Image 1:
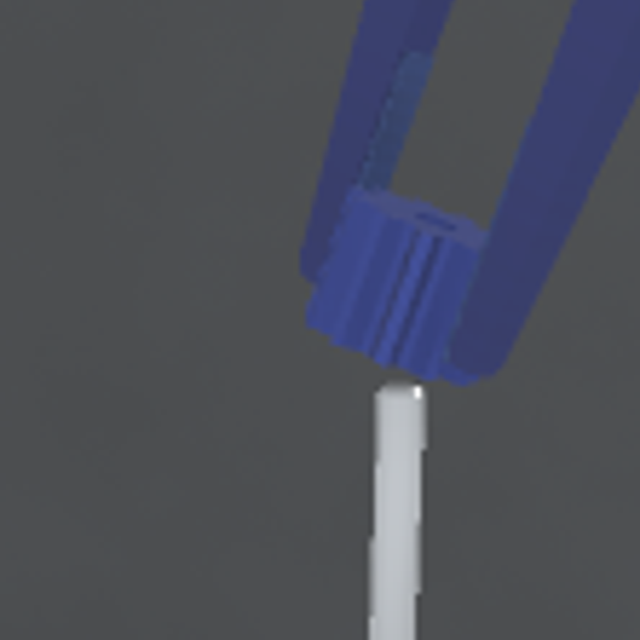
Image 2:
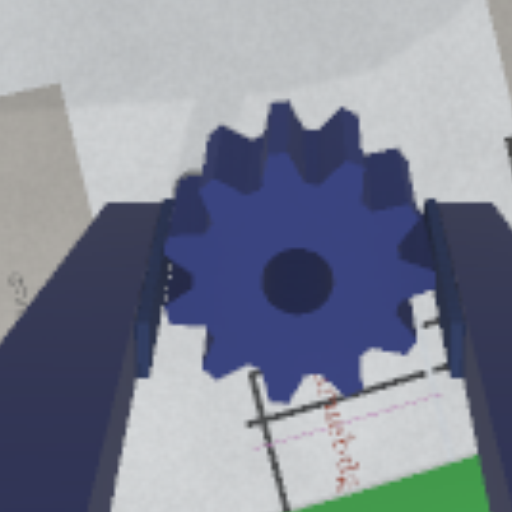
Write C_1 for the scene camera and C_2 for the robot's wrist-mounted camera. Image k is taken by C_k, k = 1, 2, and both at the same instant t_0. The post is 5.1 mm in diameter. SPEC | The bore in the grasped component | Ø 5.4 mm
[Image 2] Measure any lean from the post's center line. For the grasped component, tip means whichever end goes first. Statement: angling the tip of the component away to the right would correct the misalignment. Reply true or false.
false
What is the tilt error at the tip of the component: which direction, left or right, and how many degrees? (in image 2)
Right, 13°
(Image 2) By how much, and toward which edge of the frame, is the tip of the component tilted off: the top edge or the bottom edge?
12° toward the top edge
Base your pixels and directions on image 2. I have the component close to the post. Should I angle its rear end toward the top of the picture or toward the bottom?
Top
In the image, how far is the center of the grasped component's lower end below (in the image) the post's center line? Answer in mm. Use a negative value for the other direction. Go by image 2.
-3
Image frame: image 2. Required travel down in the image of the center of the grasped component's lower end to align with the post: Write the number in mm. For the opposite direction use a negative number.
+3
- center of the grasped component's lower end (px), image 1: (390, 350)
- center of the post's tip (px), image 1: (402, 386)
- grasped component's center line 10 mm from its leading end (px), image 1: (421, 265)
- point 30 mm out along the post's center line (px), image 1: (412, 115)
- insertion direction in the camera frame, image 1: [-0.04, 0.94, 0.33]
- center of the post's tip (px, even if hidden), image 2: (296, 244)
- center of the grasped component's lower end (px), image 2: (297, 218)
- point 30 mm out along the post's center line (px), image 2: (391, 293)
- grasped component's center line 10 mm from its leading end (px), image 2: (297, 258)
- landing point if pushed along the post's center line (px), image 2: (285, 213)
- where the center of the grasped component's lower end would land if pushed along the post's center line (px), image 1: (388, 390)
